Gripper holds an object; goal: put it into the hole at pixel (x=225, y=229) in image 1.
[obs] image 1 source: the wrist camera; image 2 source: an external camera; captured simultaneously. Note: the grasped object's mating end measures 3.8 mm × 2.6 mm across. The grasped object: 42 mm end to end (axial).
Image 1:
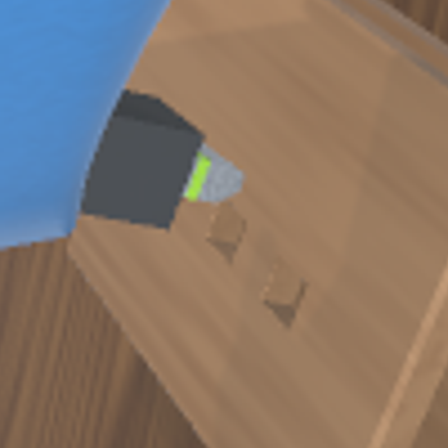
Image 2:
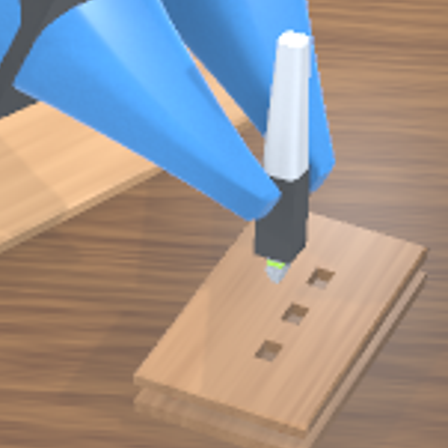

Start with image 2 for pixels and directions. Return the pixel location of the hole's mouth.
(295, 313)
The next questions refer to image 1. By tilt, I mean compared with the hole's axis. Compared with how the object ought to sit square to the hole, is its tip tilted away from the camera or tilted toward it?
Away from the camera
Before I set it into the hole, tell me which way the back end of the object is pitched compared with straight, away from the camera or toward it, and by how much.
Toward the camera by 7°
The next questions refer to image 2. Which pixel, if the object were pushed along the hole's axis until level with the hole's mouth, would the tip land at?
(277, 292)
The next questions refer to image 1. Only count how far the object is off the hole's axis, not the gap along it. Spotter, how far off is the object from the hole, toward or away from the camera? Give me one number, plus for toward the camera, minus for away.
+4.6 mm
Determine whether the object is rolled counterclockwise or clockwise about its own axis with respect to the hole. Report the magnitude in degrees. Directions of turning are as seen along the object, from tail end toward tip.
Hard to tell from this view: somewhere between 8 degrees clockwise and 26 degrees counterclockwise. I'd look again from closer, or from another side.
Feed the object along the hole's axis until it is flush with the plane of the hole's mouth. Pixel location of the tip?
(270, 186)
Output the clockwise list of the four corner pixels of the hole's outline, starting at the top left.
(221, 195), (246, 221), (230, 264), (205, 237)
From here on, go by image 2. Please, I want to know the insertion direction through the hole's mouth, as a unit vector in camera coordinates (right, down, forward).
[-0.01, 0.77, 0.64]
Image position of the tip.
(277, 280)
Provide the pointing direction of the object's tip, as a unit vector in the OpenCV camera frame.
[-0.05, 0.84, 0.53]
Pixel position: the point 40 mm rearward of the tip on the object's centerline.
(292, 52)
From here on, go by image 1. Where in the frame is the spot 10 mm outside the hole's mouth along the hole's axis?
(88, 199)
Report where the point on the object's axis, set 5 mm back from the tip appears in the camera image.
(169, 164)
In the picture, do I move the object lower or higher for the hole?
Move it lower in the picture.
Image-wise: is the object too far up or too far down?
Too far up
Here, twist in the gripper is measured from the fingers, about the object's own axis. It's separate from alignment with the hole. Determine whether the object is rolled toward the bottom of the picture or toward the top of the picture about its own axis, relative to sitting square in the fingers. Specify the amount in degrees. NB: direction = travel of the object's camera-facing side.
Hard to tell from this view: probably between 50 degrees up and 16 degrees up. I'd look again from closer, or from another side.
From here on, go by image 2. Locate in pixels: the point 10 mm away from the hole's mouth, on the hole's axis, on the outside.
(296, 263)
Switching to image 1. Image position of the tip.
(235, 177)
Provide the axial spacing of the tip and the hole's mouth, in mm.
2.6 mm
